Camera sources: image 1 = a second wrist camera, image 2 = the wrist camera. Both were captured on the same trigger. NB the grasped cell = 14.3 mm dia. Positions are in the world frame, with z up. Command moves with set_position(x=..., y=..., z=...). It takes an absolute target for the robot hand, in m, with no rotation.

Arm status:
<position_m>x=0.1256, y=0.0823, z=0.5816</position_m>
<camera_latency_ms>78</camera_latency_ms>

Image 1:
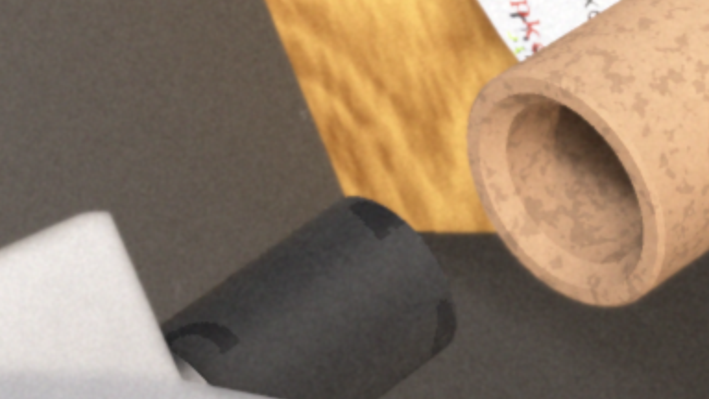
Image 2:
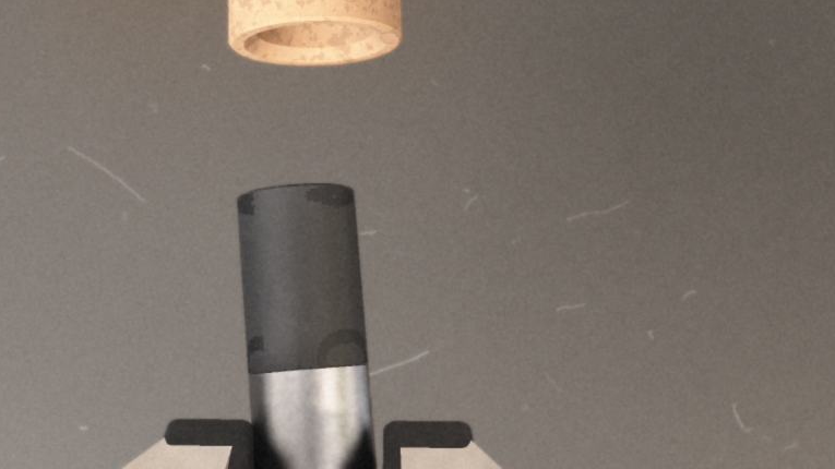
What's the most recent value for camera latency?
78 ms
